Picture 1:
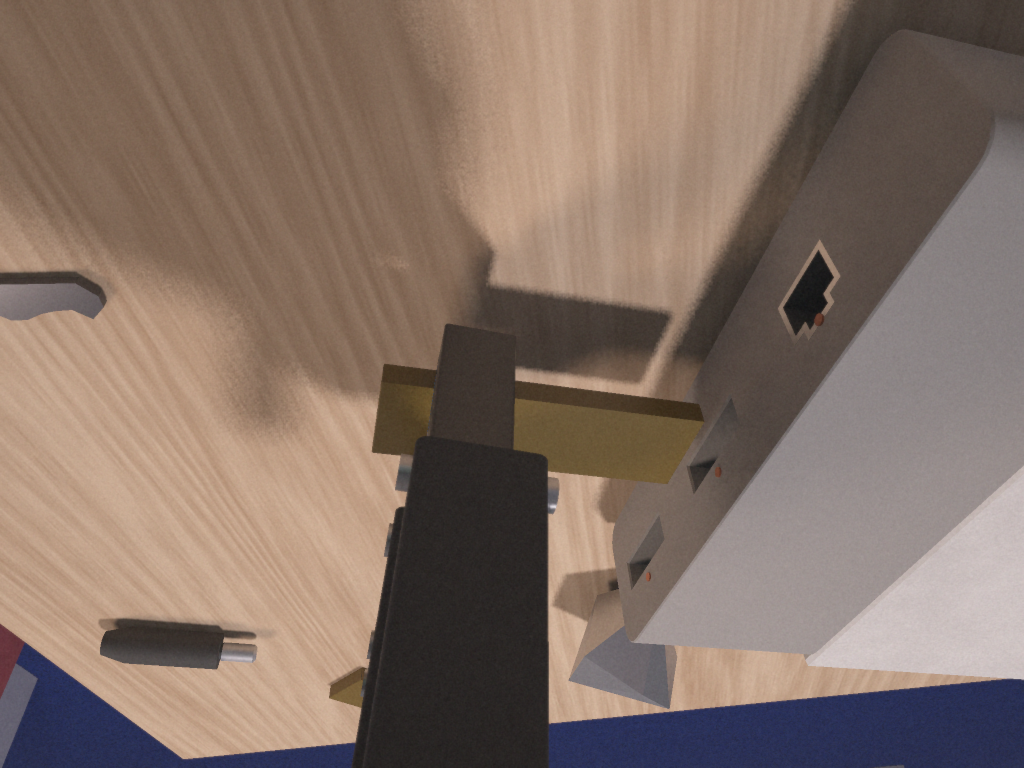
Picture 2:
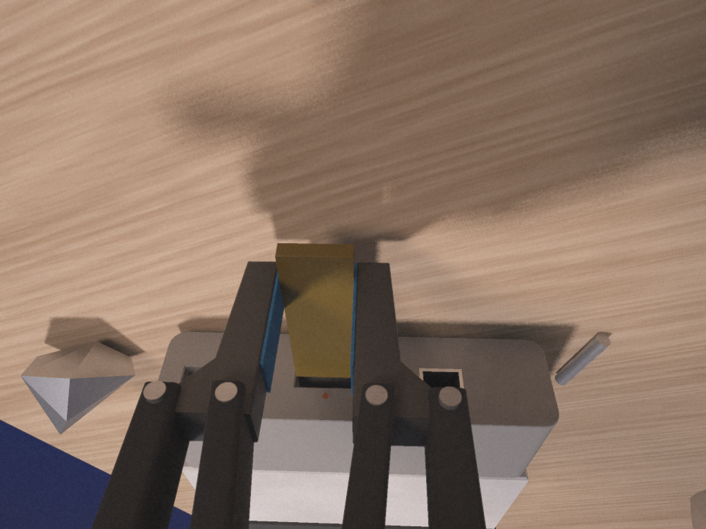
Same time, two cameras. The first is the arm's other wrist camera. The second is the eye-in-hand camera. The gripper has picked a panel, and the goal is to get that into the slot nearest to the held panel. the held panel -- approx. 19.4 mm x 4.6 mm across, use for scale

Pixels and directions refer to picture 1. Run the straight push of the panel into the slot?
Yes. It's lined up and straight, so push it straight in.
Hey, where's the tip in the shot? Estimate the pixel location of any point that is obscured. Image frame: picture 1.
(683, 445)
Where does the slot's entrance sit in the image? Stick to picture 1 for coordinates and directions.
(711, 445)
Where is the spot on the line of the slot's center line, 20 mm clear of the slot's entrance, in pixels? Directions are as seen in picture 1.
(615, 434)
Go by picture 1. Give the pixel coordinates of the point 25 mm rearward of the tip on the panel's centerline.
(561, 431)
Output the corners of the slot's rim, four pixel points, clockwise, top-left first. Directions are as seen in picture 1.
(729, 396), (738, 423), (694, 491), (687, 465)
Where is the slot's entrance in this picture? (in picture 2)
(326, 378)
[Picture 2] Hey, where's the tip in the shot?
(325, 371)
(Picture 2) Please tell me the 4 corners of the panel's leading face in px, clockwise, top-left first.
(297, 364), (354, 366), (354, 378), (296, 376)
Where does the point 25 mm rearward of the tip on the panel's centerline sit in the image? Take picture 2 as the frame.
(321, 329)
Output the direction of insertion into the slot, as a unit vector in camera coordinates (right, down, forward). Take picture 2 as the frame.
[0.01, 0.66, 0.75]
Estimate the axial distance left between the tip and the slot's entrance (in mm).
6.1
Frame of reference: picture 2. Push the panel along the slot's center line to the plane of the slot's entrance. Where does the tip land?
(326, 380)
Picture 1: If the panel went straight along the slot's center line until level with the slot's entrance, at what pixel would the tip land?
(711, 448)
